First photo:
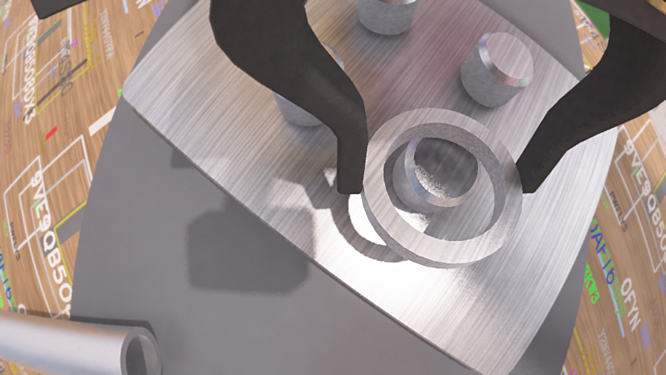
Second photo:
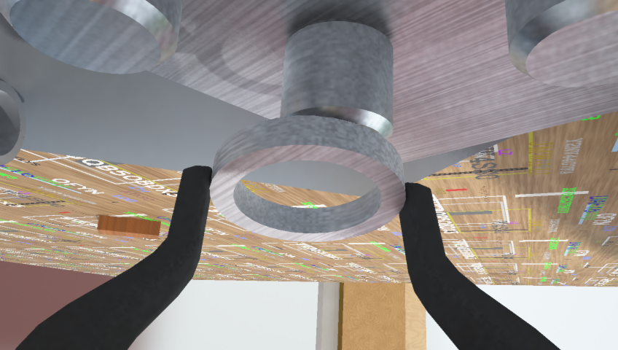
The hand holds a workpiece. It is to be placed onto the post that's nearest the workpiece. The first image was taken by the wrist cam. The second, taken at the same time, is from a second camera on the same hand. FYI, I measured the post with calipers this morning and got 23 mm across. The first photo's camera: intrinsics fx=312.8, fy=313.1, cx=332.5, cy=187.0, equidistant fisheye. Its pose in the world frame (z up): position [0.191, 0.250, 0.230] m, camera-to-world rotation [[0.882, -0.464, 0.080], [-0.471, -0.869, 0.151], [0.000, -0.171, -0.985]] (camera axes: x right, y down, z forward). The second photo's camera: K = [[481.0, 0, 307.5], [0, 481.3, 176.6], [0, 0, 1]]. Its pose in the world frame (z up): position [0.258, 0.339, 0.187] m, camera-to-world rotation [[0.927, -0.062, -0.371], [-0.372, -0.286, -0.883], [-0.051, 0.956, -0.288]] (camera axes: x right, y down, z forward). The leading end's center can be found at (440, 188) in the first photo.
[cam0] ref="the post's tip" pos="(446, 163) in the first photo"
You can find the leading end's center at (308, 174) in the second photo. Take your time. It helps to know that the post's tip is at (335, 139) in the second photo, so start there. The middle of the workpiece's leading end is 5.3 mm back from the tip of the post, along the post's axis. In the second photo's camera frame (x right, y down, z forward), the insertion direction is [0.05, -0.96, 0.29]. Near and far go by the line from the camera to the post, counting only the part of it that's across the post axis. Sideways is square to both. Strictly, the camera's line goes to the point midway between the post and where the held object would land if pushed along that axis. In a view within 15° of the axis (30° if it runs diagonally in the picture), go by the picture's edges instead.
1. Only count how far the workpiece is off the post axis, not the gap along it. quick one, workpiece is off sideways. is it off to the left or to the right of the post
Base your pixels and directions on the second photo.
to the left

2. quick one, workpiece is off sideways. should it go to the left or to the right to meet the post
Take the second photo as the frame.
to the right
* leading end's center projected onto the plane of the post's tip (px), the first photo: (433, 192)
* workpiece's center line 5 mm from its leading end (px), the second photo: (307, 194)

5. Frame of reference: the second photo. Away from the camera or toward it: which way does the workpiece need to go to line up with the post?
toward

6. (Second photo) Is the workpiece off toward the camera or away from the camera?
away from the camera
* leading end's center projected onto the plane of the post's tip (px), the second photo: (309, 150)

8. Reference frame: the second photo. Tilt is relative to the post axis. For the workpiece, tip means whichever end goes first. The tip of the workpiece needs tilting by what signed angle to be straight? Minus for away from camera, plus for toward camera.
+15.2°
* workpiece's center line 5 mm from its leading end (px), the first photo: (446, 179)

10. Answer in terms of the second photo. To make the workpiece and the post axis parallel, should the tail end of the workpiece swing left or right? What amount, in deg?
1.4 deg left
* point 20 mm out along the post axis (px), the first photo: (478, 140)
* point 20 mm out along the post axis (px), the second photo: (331, 238)

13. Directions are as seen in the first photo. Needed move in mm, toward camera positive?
-8 mm
